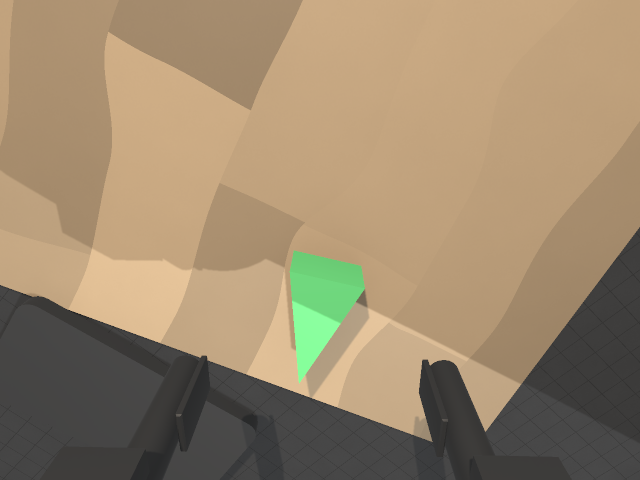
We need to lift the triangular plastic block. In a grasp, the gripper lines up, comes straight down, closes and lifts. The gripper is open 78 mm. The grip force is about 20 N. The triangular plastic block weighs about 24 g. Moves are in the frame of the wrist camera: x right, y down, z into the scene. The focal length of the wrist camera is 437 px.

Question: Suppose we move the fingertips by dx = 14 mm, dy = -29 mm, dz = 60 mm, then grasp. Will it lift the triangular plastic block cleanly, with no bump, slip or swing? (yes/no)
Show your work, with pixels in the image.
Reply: Open fingertips: (267, 279) and (421, 281)
Their height above the table: 4 mm
Way in: clear.
The fingers overlap it by 21 mm from their tips.
Width at the pads: 34 mm
Once gripped, the pads press on it head-on.
Weight: about 24 g
Center of mass: (317, 303), 11 mm horizontally from the middle of where it's gripped
The pads can hold that.
Answer: yes
